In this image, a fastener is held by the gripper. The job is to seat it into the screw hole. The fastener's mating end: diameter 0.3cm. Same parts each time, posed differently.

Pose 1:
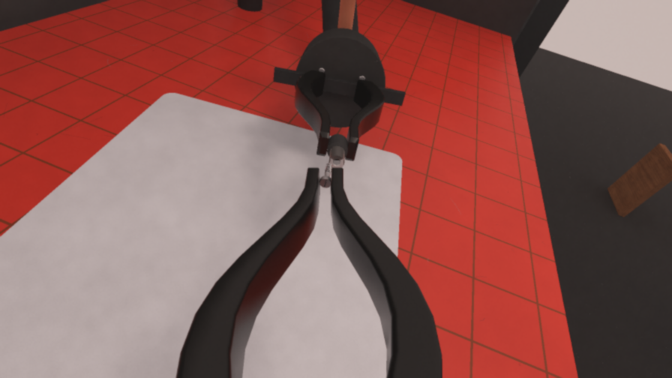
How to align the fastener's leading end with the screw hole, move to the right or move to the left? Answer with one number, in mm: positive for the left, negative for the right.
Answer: -3.6
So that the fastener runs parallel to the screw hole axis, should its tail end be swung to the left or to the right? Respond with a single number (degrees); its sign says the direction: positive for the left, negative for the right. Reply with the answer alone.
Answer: -3
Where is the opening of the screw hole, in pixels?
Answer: x=336, y=162
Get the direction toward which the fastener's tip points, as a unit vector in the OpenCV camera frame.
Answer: [0.09, -0.58, 0.81]

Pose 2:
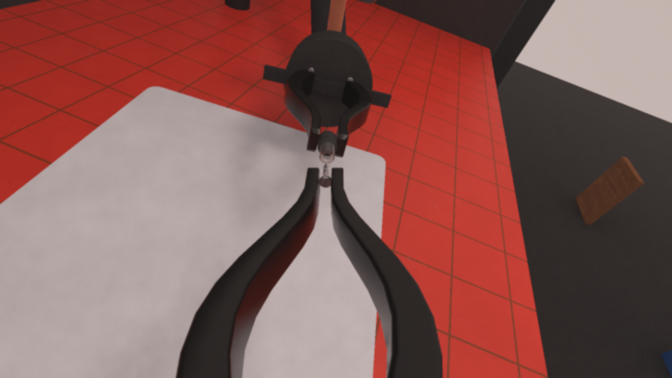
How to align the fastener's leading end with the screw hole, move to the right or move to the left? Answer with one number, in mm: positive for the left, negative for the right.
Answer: -0.1
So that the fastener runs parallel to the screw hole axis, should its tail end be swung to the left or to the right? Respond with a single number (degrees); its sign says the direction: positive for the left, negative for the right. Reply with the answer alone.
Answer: 0
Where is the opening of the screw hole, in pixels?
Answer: x=326, y=157
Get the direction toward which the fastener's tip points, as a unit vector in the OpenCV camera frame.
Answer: [0.00, -0.54, 0.84]

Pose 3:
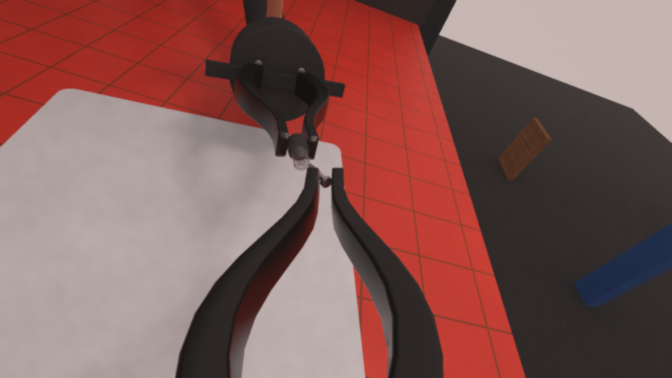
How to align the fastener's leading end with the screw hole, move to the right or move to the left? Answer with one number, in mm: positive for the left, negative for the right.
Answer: 3.9
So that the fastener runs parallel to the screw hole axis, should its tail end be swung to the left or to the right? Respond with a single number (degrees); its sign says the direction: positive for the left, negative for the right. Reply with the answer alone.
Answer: 19
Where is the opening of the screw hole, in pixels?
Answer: x=301, y=163
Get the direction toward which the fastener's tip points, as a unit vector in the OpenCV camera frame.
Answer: [-0.54, -0.57, 0.61]

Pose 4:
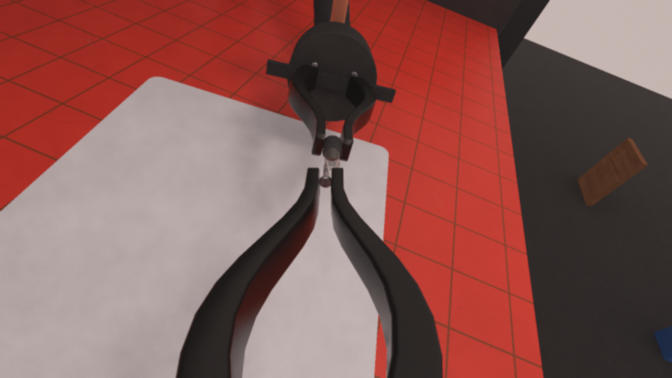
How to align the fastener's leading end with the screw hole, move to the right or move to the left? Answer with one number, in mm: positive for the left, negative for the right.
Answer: -2.7
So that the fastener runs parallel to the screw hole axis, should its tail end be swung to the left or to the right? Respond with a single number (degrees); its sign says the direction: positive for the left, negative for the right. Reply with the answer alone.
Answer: -1
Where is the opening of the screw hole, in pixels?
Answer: x=332, y=164
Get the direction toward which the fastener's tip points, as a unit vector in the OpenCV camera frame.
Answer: [0.01, -0.55, 0.84]

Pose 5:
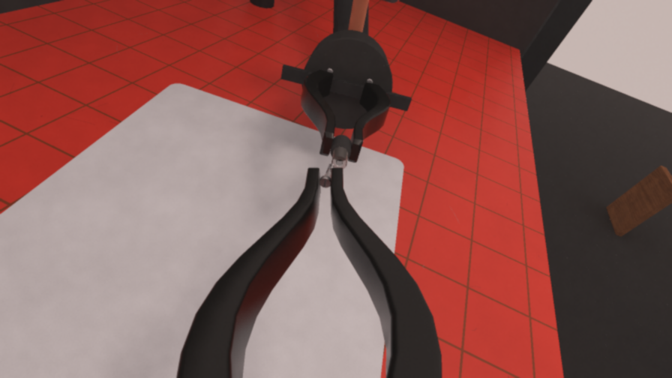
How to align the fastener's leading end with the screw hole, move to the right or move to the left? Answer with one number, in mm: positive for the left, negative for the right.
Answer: -3.6
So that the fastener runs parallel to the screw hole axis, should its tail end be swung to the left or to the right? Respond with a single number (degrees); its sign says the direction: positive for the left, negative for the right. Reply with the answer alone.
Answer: -6
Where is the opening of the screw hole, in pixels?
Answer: x=339, y=163
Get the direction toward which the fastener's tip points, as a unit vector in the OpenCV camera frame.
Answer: [0.18, -0.55, 0.81]

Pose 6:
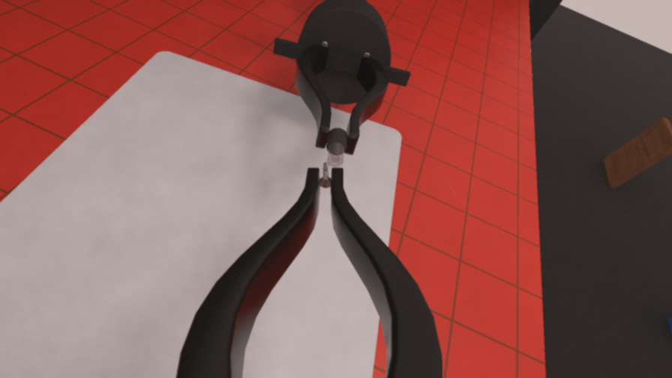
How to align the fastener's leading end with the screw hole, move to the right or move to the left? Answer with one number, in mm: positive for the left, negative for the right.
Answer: -4.3
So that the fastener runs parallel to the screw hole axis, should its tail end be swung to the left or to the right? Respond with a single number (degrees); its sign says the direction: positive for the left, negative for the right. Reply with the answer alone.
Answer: 3
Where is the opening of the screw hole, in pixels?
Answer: x=335, y=160
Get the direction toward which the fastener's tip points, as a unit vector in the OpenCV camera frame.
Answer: [-0.01, -0.63, 0.78]

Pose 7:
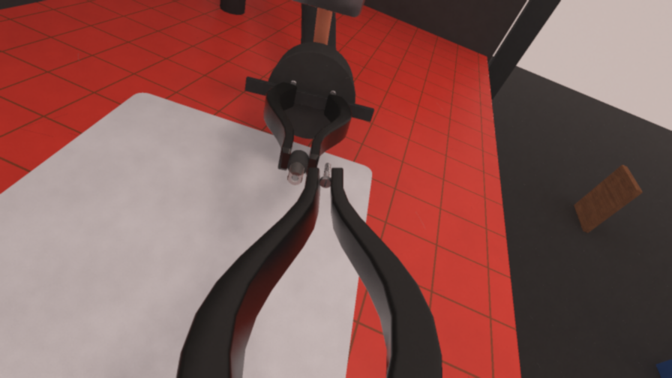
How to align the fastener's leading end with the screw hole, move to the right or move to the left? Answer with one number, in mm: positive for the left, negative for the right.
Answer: 15.6
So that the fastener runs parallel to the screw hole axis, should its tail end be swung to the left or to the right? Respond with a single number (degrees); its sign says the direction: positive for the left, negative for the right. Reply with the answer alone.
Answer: -2
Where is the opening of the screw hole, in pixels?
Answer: x=294, y=178
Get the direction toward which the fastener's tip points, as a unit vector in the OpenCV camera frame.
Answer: [0.05, -0.60, 0.80]

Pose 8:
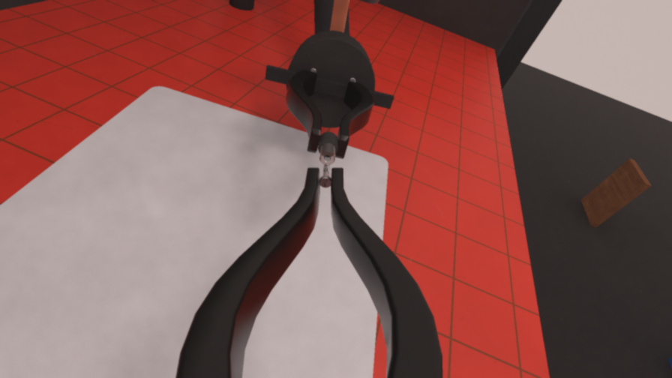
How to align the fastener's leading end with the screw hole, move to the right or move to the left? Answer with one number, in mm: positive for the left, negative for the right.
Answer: 0.0
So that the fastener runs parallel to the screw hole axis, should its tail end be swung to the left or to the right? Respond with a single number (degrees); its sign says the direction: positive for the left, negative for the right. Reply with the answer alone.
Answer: 0
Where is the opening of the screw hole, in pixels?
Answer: x=327, y=158
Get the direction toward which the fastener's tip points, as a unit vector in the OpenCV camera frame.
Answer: [0.01, -0.55, 0.84]
